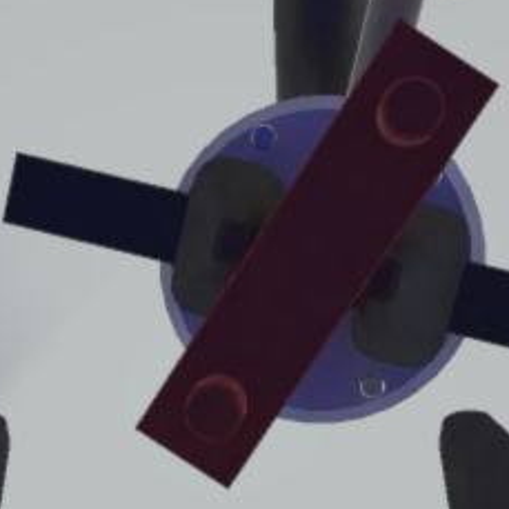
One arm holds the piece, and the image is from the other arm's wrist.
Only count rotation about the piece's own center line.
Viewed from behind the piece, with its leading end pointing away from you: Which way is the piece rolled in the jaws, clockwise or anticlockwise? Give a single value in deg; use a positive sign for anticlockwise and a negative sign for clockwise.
19
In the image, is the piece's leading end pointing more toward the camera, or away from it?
toward
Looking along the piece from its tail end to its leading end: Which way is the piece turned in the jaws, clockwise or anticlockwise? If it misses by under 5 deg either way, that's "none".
anticlockwise
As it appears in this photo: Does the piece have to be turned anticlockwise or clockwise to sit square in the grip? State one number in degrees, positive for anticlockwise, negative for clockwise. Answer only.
19
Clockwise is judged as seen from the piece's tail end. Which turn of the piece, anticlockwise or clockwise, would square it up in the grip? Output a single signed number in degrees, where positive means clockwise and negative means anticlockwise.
19
